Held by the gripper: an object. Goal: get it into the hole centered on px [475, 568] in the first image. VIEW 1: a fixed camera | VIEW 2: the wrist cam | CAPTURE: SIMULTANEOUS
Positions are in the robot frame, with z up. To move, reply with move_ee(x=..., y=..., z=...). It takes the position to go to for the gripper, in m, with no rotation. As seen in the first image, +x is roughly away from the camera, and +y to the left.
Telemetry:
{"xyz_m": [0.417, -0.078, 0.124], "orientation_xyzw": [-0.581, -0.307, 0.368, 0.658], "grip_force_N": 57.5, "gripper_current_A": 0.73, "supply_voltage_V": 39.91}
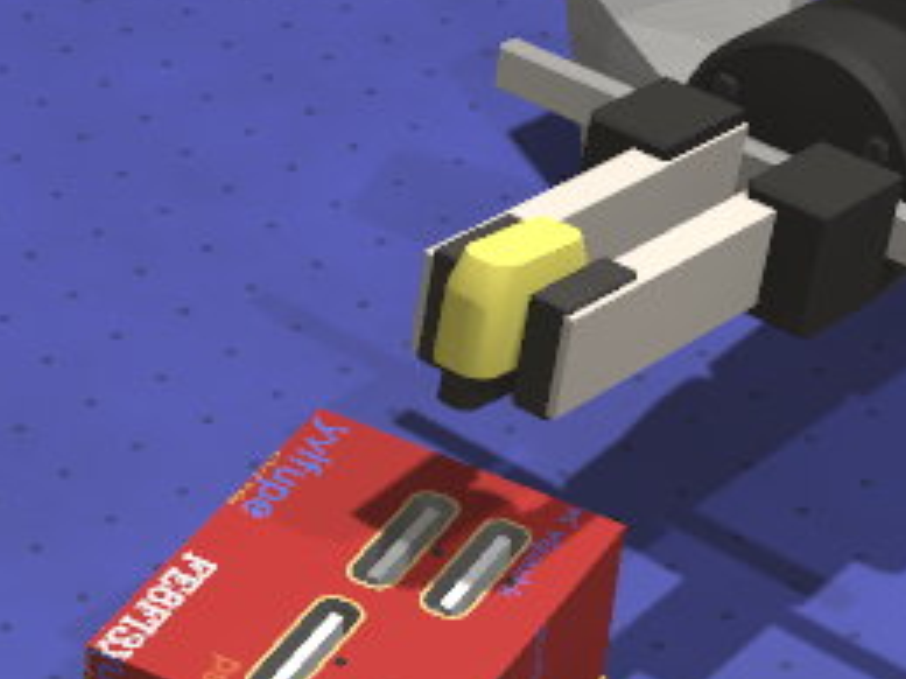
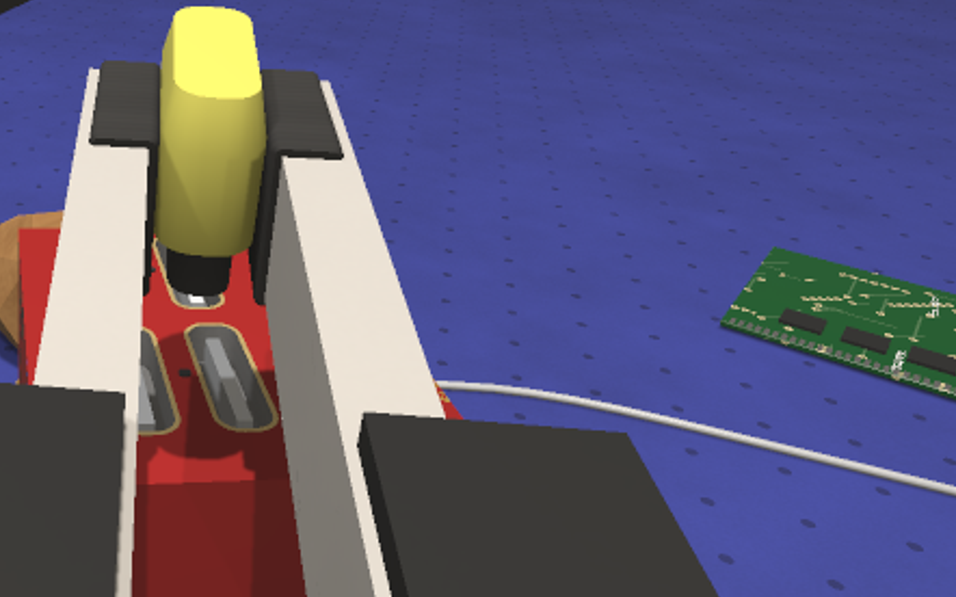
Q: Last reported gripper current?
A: 0.73 A
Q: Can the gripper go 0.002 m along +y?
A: move_ee(x=0.417, y=-0.076, z=0.124)
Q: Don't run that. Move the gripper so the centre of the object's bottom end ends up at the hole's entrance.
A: move_ee(x=0.403, y=-0.078, z=0.093)
